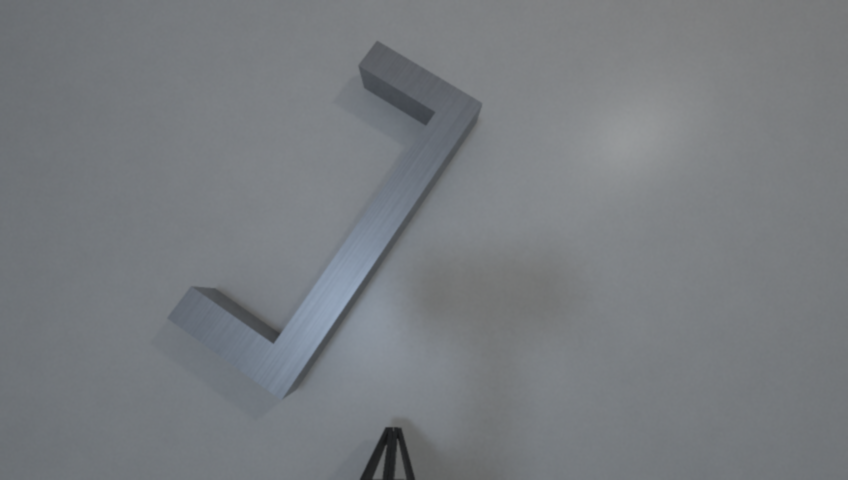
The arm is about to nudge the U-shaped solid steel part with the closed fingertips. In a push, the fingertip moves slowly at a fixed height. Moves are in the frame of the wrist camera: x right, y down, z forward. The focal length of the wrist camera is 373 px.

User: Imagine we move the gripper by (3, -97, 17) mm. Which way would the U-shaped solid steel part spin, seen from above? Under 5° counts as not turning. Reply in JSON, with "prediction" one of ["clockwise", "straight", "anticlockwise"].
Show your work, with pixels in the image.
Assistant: The push goes from (393, 431) to (402, 186).
In the image, it goes mostly up.
The center of mass is at (357, 222).
The push's line passes right of the center of mass.
Pushing up, right of the center of mass, turns it counterclockwise.
Answer: {"prediction": "anticlockwise"}
